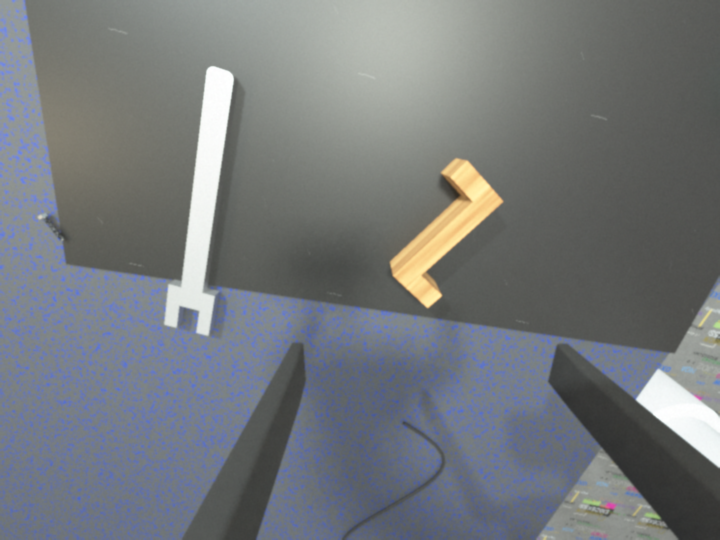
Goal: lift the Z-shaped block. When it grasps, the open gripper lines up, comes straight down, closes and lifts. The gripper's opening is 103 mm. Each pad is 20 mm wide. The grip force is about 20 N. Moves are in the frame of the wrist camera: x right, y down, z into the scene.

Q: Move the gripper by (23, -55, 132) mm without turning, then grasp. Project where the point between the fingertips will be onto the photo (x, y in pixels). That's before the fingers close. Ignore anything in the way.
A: (424, 250)

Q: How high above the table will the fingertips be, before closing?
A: 14 mm

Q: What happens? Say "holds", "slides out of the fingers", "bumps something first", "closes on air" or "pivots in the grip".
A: holds
